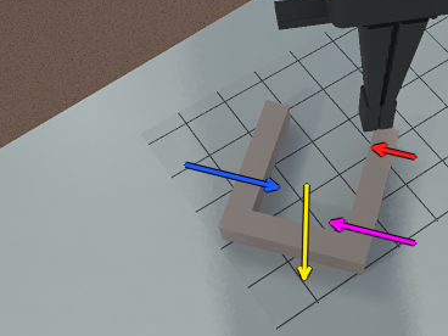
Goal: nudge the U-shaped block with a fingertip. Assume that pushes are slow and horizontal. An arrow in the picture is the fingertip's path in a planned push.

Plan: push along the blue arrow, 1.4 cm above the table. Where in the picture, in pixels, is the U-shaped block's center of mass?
(308, 196)

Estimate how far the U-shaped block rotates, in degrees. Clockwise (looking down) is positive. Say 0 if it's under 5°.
0
